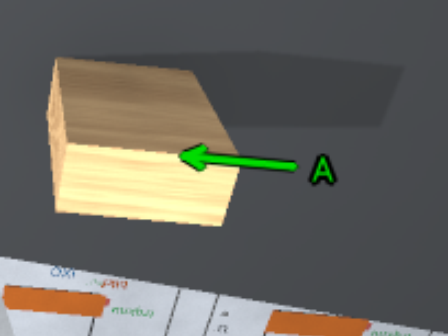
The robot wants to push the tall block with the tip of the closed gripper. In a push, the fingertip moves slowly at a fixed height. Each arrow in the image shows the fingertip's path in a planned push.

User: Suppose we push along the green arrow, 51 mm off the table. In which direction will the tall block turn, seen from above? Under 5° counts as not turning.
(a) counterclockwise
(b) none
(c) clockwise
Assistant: b
